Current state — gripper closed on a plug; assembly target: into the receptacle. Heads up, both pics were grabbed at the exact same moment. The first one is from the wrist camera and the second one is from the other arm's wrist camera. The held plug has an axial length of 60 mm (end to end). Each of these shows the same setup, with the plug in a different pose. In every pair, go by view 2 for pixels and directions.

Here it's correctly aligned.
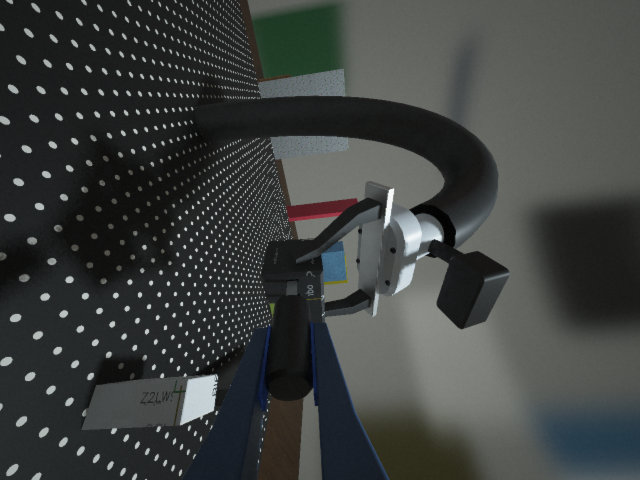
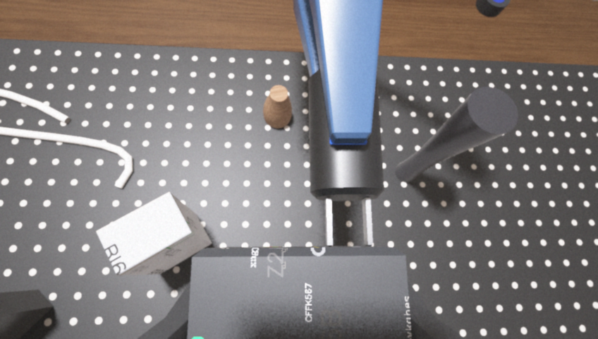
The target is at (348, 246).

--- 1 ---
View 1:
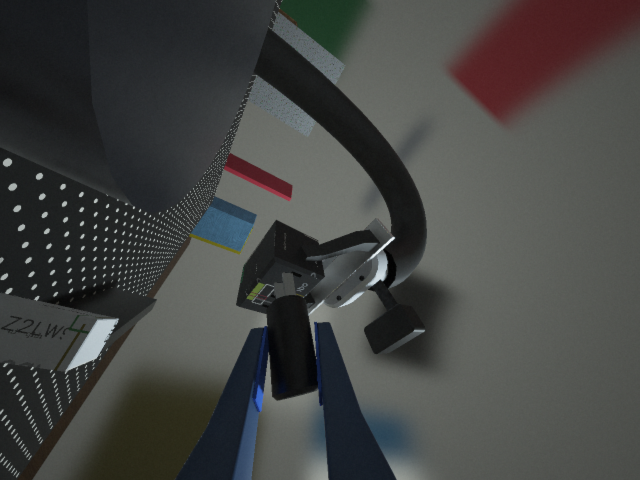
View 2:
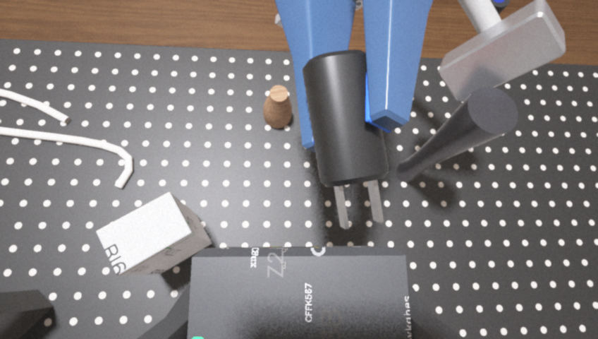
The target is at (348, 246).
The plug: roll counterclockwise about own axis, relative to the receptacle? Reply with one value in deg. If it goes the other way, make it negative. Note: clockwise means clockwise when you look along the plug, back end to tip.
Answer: 7.4
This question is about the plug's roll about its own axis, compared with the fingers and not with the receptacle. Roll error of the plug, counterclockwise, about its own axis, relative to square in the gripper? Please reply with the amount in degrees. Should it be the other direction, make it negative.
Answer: -31.7
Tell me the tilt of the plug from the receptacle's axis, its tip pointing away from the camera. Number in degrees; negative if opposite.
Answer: 14.1
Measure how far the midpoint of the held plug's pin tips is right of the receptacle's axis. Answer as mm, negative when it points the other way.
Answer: 4.7
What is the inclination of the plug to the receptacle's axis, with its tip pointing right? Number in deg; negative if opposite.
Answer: 6.6
